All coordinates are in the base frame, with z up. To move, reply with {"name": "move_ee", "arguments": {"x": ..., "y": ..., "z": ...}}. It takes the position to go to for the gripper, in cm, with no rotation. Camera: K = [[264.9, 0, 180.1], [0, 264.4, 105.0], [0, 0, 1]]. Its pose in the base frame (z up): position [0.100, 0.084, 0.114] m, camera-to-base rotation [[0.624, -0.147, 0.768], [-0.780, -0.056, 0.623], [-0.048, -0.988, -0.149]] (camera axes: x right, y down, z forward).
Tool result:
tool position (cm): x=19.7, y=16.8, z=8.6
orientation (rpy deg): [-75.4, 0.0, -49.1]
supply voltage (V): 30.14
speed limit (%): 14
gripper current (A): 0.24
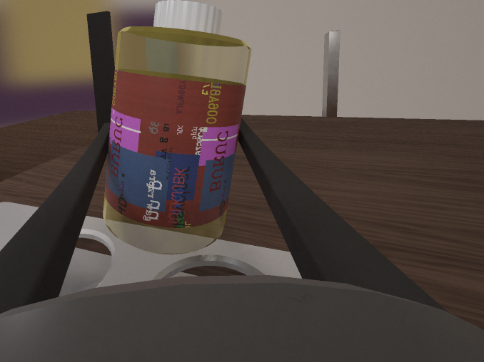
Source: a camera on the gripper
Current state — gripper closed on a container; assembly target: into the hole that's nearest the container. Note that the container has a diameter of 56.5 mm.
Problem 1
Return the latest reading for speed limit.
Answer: 14%
